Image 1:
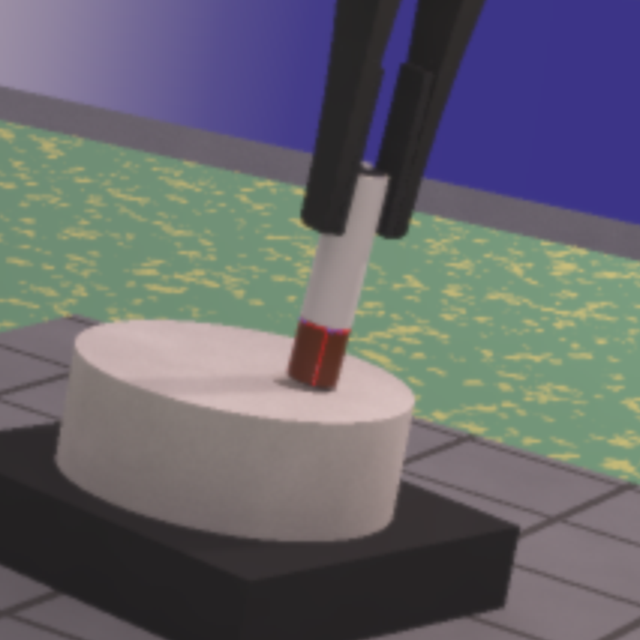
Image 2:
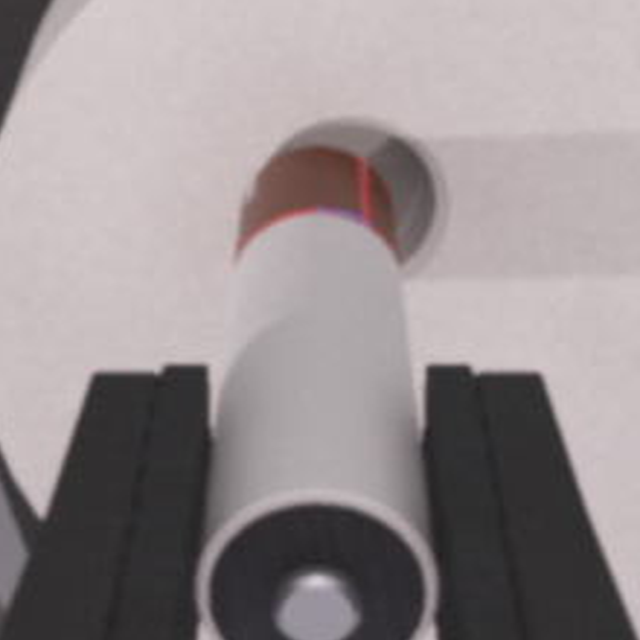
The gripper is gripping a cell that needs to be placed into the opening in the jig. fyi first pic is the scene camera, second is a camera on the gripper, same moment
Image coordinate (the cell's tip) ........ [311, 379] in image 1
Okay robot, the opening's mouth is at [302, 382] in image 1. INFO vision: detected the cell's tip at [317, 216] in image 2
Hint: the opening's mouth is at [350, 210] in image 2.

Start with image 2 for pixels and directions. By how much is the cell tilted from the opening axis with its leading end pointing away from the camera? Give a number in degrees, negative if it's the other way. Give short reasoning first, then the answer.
Leading end at [317, 216]
30 mm back along its center line: [317, 436]
If it were straight, that would be at [343, 454]
The difference has a component of 21.2 px towards the camera
At about 16.57 px/mm, that's 21.2 / 16.57 = 1.3 mm
Its rear end leans asin(1.3 / 30) = 2° that way, so its leading end points away from the camera
Final answer: +2

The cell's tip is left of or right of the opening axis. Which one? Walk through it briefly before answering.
Leading end at [317, 216], opening at [350, 210]
Gap along the axis ≈ 0.4 mm
Pushed straight in, it lands at [316, 214]
Its miss has a component of 34.3 px left
Scale that way ≈ 14.63 px/mm
Offset = 34.3 / 14.63 = 2.3 mm
Final answer: Left

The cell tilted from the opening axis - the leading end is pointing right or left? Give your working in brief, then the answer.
Leading end at [317, 216]
30 mm back along its center line: [317, 436]
If it were straight, that would be at [343, 454]
The difference has a component of 23.7 px left
At about 19.55 px/mm, that's 23.7 / 19.55 = 1.2 mm
Its rear end leans asin(1.2 / 30) = 2° that way, so its leading end points right
Final answer: Right

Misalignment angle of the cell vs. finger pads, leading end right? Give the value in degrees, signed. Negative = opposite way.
0
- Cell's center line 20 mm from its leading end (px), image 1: [334, 285]
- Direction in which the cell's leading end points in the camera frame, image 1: [-0.22, 0.95, 0.22]
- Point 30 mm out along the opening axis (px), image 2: [388, 445]
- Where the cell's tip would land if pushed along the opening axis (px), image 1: [311, 381]
